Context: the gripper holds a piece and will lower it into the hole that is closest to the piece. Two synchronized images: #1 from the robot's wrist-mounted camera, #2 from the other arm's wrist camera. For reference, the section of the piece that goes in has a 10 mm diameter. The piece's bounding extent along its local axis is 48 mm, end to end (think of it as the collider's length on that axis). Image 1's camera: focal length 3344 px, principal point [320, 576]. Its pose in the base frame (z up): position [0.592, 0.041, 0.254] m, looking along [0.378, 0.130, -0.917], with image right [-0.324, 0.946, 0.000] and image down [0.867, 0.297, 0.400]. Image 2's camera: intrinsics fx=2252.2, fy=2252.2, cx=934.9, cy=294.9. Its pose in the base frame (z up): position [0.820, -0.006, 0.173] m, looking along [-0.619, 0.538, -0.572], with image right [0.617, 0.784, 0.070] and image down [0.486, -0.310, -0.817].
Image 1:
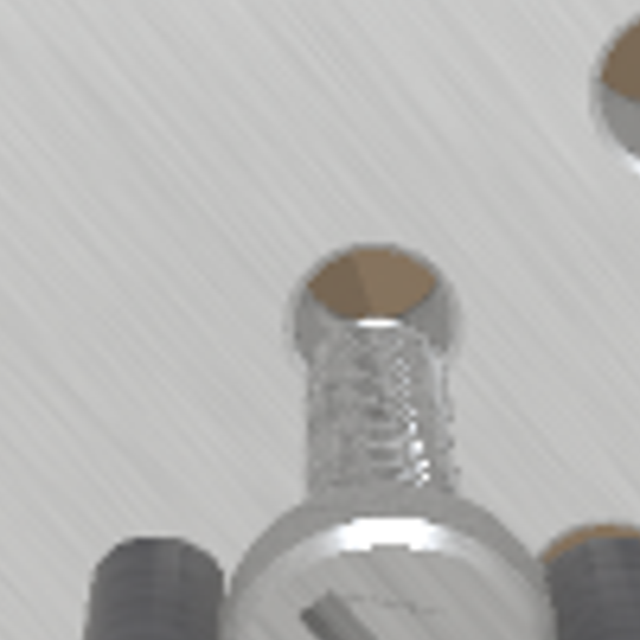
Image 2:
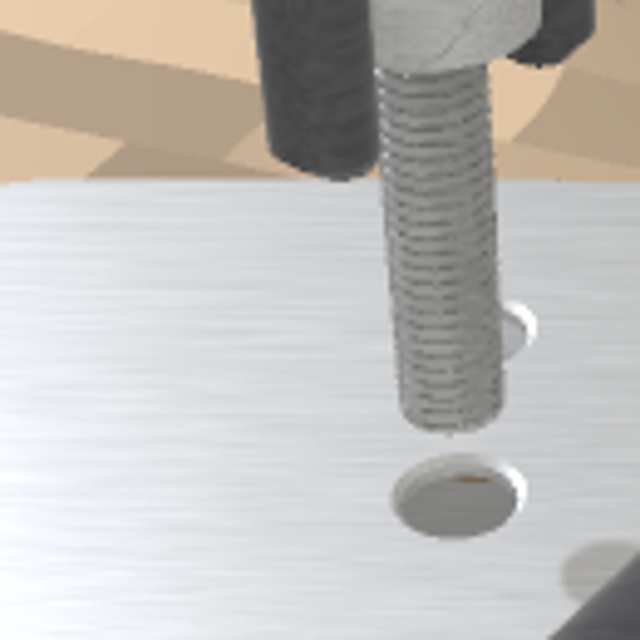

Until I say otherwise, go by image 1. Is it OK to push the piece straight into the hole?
Yes. It's lined up and straight, so slide it straight in.
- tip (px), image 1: [375, 383]
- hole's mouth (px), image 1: [373, 328]
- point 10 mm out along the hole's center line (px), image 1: [375, 377]
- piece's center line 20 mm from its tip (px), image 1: [380, 493]
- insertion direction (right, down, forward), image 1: [0.00, -0.40, 0.92]
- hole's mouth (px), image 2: [459, 495]
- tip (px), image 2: [452, 404]
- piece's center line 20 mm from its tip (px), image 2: [441, 227]
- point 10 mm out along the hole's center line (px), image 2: [453, 414]
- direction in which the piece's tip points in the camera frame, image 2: [-0.07, 0.82, 0.57]
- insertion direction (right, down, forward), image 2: [-0.07, 0.82, 0.57]
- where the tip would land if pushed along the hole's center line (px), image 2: [459, 495]
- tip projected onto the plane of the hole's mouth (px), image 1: [373, 328]
